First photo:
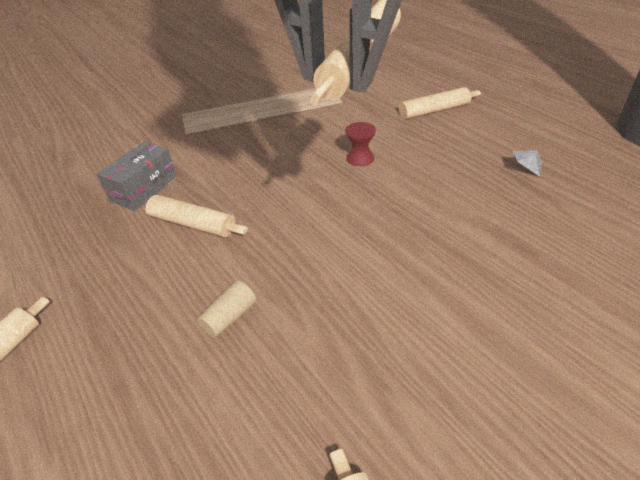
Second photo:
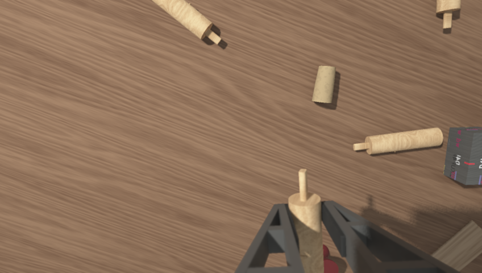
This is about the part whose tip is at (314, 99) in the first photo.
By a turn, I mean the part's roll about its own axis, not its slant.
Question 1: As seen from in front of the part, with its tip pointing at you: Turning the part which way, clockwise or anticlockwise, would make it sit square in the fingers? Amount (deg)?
21° anticlockwise
